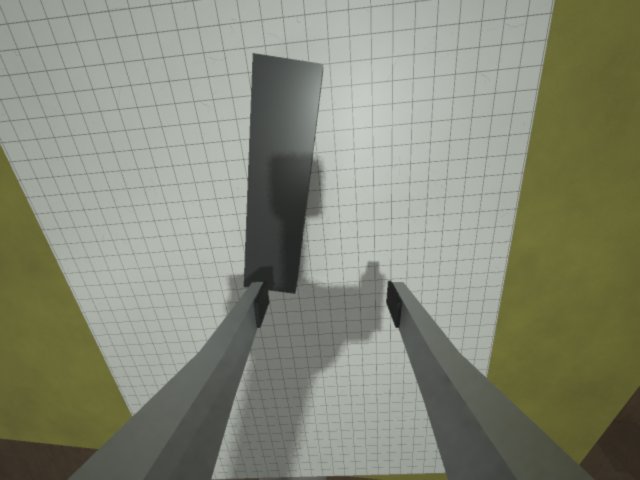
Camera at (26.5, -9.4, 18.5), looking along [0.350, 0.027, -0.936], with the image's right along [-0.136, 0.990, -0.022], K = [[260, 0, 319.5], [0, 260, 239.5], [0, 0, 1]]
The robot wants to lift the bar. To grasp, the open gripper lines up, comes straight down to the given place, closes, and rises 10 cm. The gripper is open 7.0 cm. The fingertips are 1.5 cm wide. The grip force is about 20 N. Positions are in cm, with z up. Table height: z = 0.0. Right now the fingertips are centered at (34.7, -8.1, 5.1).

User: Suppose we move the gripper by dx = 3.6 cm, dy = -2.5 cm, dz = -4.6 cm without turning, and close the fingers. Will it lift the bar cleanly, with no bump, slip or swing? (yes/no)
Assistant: no
